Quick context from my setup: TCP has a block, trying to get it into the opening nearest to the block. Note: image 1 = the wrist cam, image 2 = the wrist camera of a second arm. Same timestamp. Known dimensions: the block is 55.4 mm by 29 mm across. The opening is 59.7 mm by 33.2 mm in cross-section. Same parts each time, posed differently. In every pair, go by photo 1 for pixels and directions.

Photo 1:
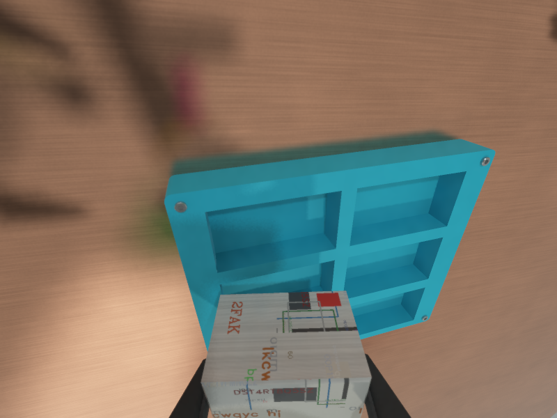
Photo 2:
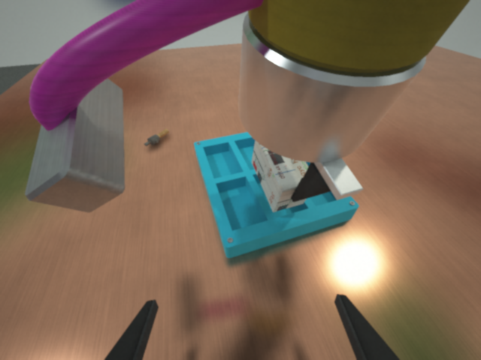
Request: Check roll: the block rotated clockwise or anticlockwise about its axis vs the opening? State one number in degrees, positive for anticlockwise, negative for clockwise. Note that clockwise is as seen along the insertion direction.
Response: 0

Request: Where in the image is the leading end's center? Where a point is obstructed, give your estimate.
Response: [283, 312]

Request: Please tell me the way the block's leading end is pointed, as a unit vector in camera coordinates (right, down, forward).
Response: [-0.01, -0.51, 0.86]

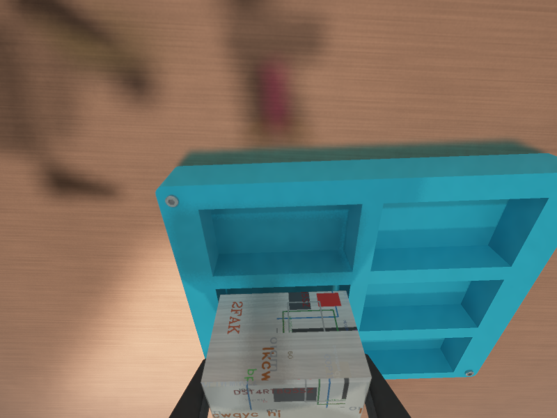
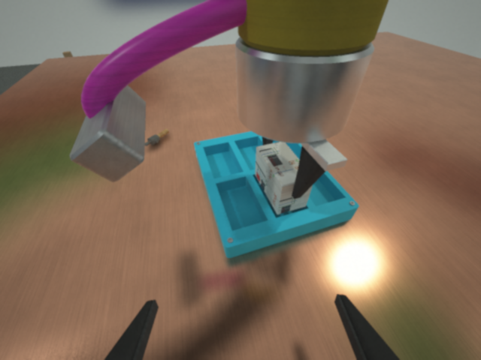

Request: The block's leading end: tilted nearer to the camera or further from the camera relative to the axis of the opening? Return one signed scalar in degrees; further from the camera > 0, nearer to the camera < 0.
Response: 0

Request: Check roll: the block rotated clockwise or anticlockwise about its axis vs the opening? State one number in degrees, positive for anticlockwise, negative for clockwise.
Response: 0

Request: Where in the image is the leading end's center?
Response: [283, 312]

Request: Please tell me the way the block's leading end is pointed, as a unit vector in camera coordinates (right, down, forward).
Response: [-0.01, -0.51, 0.86]
